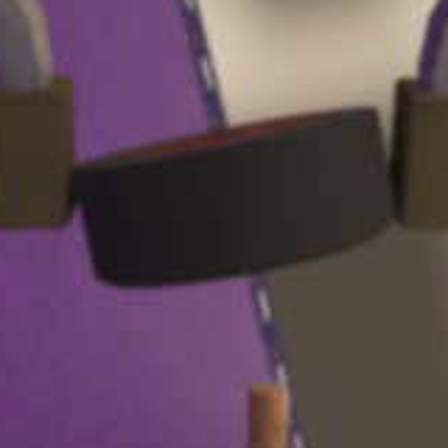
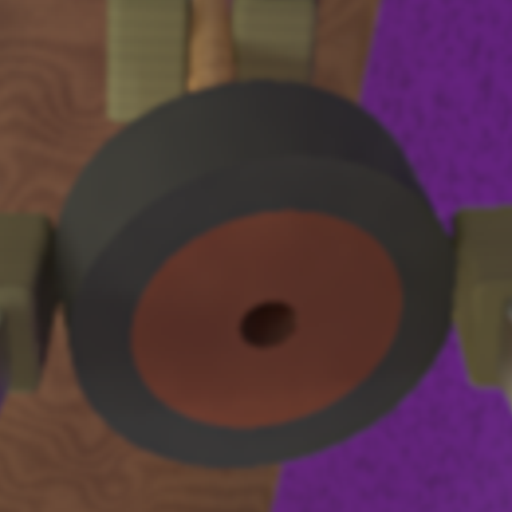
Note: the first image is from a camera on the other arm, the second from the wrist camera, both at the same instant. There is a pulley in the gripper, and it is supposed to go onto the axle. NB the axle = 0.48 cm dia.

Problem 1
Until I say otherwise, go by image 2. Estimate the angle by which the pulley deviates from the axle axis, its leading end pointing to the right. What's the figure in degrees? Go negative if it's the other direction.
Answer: -11

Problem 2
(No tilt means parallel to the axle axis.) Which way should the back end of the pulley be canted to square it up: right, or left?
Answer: It should be canted left.

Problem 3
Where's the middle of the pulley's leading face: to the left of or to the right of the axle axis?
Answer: Right

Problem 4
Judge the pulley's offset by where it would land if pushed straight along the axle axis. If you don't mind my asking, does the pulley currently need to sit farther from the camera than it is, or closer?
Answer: closer

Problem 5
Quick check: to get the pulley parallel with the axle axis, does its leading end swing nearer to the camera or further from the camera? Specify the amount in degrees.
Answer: 1 deg nearer
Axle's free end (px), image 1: [267, 386]
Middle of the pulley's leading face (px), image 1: [245, 247]
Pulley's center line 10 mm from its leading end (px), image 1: [229, 165]
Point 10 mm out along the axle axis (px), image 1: [267, 304]
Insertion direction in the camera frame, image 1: [0.00, 0.95, 0.32]
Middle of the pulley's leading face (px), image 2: [238, 236]
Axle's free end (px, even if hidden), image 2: [211, 123]
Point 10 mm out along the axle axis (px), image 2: [211, 178]
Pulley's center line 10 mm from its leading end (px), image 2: [260, 300]
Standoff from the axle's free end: 16.4 mm
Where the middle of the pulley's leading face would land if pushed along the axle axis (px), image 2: [235, 141]
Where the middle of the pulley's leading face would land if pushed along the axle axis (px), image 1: [246, 382]
